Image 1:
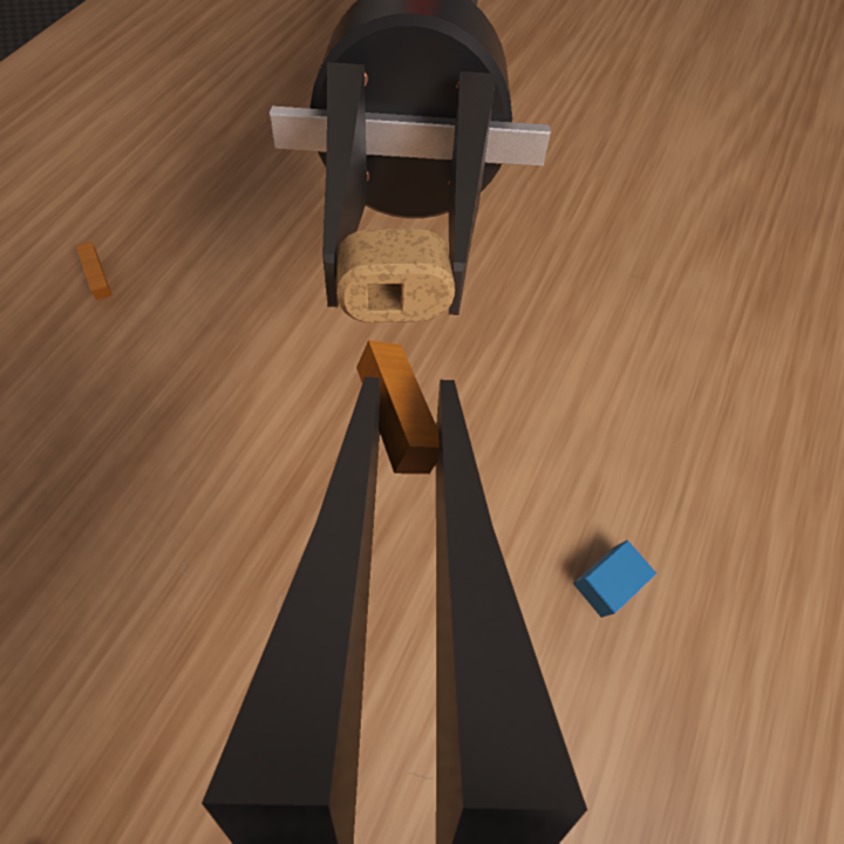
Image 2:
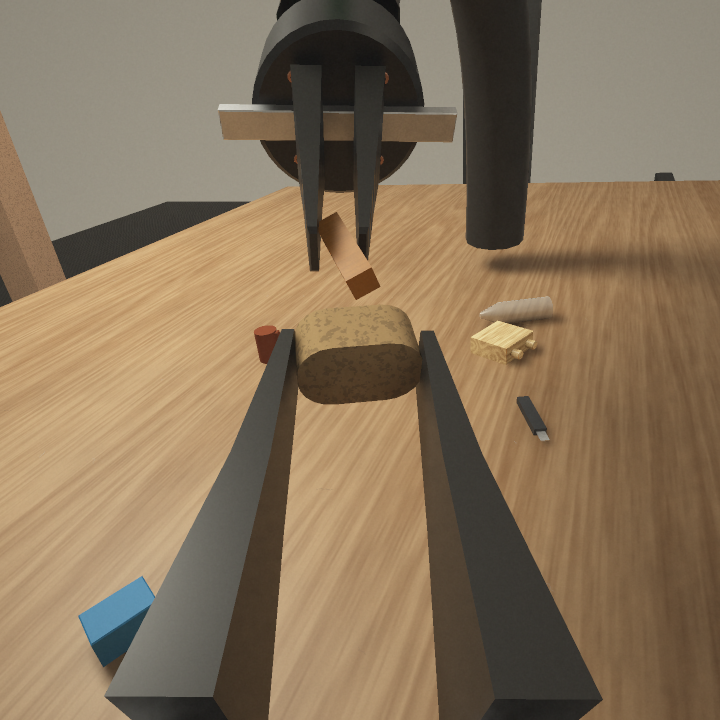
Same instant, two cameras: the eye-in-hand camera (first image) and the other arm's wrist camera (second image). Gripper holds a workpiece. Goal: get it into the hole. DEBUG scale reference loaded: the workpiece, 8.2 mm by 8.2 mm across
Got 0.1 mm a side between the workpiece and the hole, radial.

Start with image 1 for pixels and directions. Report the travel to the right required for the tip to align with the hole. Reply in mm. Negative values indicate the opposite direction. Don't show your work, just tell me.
3

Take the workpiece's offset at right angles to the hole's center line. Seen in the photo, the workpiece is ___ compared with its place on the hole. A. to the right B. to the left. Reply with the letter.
B

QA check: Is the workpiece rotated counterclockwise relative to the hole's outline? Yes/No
No

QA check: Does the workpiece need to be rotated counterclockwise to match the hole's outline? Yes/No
Yes

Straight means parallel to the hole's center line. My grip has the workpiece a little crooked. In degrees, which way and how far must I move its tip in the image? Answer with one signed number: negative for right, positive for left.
-12.4°

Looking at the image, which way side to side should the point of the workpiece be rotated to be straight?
Right

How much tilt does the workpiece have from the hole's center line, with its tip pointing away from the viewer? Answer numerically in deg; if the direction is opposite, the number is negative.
1.7

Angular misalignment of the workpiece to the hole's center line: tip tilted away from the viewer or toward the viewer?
away

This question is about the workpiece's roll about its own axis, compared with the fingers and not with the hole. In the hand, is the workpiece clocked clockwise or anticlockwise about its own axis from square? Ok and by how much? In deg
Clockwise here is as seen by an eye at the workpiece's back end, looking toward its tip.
clockwise, 22.4°
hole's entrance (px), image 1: [384, 298]
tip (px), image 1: [378, 355]
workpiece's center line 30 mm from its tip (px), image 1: [417, 455]
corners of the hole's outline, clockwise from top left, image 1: [367, 285], [402, 284], [401, 311], [368, 312]
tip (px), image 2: [363, 284]
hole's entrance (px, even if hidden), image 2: [364, 330]
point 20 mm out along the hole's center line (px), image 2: [354, 284]
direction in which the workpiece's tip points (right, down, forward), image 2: [0.34, 0.68, -0.65]
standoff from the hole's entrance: 20 mm
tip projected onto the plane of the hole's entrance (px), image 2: [374, 329]
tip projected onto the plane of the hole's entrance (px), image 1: [374, 298]

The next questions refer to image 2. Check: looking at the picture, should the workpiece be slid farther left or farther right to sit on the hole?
Farther left

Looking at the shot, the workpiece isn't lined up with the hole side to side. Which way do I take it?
Left
